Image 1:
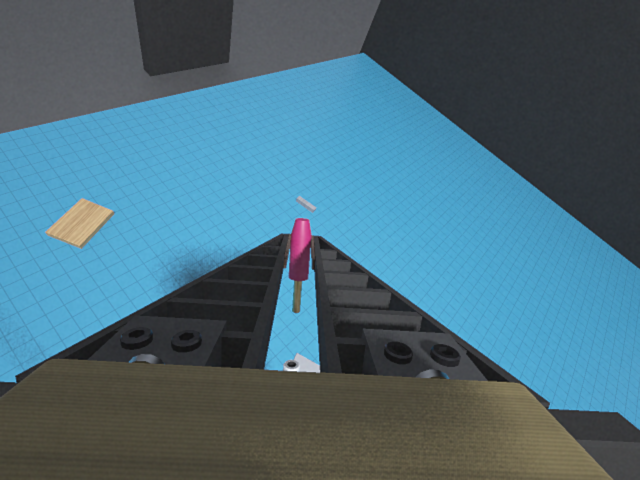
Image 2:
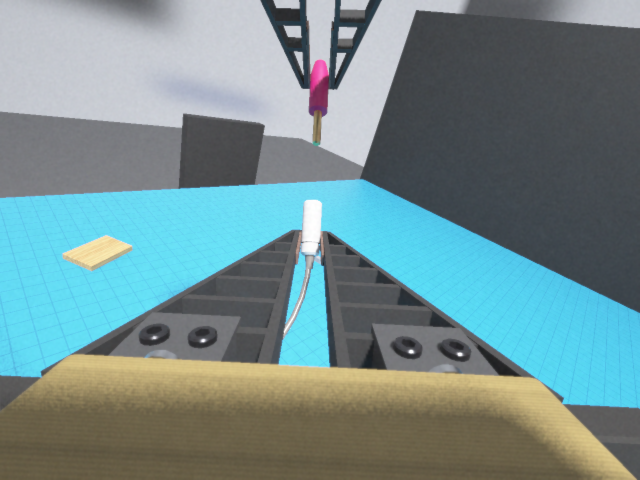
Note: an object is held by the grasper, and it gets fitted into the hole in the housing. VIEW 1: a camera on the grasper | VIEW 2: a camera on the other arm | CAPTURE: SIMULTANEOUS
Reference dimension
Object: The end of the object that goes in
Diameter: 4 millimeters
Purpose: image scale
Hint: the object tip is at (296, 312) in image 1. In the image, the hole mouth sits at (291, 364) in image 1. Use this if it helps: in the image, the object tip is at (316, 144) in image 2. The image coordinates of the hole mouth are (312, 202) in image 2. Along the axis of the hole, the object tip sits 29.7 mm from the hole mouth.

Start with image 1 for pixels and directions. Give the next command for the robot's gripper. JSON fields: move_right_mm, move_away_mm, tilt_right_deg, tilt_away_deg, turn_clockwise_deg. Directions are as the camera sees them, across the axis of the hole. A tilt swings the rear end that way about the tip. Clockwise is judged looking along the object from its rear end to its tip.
{"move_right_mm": -0.3, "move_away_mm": 0.0, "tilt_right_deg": 0, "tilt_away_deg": 0, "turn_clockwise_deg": 0}
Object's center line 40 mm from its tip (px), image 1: (301, 232)
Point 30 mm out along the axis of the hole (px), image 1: (295, 311)
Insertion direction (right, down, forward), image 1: [-0.08, 0.96, 0.26]
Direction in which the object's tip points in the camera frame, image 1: [-0.07, 0.96, 0.26]
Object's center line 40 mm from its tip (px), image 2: (319, 73)
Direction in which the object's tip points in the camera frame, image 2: [-0.05, 0.97, -0.23]
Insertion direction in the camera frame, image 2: [-0.05, 0.97, -0.23]
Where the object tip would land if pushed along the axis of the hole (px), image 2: (313, 202)
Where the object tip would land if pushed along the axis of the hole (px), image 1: (292, 364)
